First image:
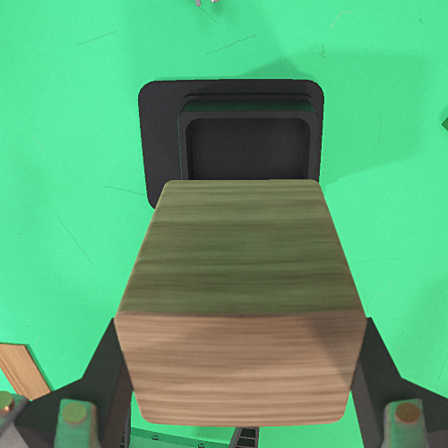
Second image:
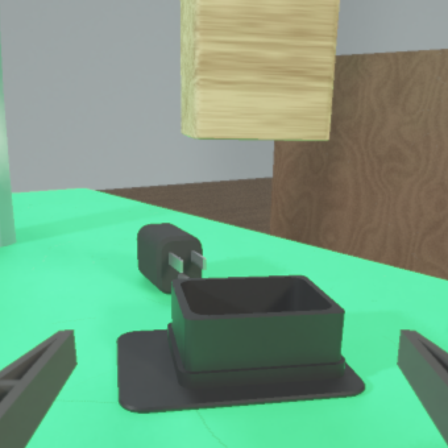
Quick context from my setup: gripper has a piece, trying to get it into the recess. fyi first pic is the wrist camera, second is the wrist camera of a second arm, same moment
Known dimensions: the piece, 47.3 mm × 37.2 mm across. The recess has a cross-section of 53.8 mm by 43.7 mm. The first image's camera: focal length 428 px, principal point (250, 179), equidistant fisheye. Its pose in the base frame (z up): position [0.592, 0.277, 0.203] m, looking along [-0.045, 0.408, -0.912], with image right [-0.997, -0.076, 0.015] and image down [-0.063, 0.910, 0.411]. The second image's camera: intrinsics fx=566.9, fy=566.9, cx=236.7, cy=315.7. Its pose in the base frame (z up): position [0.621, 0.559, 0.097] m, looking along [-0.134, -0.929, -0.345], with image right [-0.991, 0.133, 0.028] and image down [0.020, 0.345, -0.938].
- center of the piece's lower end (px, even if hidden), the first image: (242, 233)
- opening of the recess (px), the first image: (248, 165)
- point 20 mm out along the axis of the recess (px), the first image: (248, 184)
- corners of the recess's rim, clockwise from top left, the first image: (184, 118), (311, 118), (305, 208), (190, 209)
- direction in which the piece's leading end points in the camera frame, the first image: [-0.01, -0.41, 0.91]
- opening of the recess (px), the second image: (252, 294)
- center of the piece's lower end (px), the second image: (251, 137)
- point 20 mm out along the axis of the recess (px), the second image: (254, 244)
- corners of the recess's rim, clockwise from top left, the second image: (178, 280), (300, 276), (337, 309), (192, 316)
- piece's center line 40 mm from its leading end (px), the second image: (255, 13)
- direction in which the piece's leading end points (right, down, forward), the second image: [-0.02, 0.94, 0.35]
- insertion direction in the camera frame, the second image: [-0.03, 0.94, 0.34]
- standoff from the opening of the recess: 59 mm
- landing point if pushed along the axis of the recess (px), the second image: (246, 293)
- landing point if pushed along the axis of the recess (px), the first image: (242, 162)
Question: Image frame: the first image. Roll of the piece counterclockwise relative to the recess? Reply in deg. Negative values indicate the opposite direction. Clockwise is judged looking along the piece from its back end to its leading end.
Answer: 0.0
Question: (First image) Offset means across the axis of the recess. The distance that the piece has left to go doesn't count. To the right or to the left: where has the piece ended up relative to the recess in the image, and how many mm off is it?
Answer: To the left, 2 mm
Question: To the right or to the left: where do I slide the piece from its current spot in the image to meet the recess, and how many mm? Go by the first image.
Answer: To the right, 2 mm
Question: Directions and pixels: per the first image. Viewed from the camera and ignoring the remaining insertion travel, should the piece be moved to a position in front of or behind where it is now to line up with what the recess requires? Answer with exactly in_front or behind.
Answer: behind
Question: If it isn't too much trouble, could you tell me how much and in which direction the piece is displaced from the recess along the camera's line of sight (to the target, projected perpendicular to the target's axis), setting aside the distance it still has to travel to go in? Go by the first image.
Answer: 1 mm toward the camera
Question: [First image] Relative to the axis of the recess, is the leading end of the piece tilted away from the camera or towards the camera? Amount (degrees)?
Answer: 0.0°
